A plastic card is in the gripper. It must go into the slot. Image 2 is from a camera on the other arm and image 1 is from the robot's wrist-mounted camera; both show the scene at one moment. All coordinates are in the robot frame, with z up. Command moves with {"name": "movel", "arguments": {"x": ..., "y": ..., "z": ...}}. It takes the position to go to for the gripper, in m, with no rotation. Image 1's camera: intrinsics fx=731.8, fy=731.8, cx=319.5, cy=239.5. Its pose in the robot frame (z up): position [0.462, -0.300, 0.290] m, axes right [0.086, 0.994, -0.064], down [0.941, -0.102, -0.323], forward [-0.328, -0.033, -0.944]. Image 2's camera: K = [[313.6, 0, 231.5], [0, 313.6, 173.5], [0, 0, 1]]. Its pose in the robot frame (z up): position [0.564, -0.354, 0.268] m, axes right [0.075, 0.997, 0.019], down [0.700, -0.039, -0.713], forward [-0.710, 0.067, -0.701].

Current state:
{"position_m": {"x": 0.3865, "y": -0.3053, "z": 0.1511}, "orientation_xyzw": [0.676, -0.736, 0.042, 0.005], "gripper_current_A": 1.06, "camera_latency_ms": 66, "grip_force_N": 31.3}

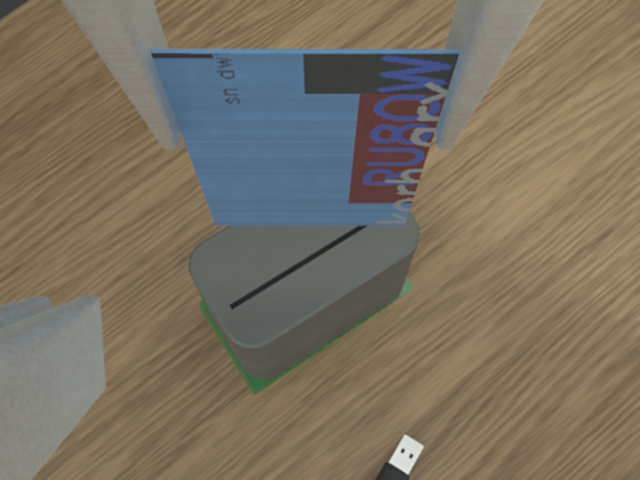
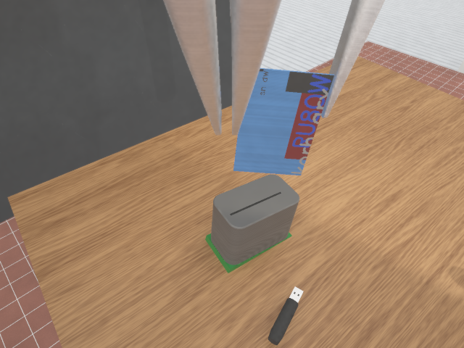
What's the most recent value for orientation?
[0.676, -0.736, 0.042, 0.005]

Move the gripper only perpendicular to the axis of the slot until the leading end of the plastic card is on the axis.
{"name": "movel", "arguments": {"x": 0.3852, "y": -0.3084, "z": 0.1513}}
